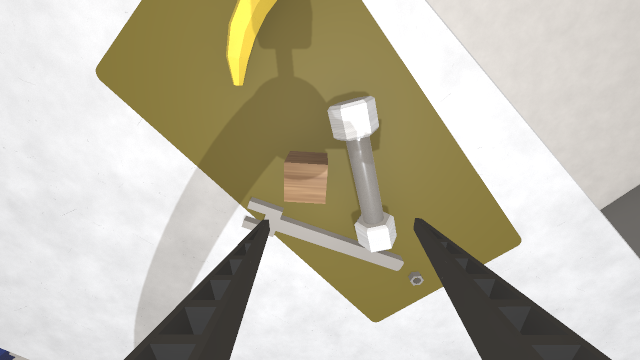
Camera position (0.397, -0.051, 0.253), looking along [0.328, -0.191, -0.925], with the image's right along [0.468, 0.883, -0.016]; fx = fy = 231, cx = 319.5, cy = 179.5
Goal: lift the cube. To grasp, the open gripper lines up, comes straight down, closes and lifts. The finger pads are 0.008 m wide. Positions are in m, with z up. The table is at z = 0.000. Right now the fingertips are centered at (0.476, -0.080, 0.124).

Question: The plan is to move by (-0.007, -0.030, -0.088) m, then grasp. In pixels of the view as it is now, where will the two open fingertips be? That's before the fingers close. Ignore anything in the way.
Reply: (260, 182) and (352, 181)

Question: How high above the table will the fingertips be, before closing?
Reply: 0.036 m

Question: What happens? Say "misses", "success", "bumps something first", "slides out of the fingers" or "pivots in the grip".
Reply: success

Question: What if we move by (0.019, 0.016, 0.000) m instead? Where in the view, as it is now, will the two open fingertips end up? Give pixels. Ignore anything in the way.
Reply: (303, 236) and (446, 235)

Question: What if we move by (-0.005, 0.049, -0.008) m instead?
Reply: (332, 181) and (481, 179)

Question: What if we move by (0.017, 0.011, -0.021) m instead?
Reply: (300, 221) and (425, 220)

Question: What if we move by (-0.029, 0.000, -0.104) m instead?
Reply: (276, 147) and (368, 146)
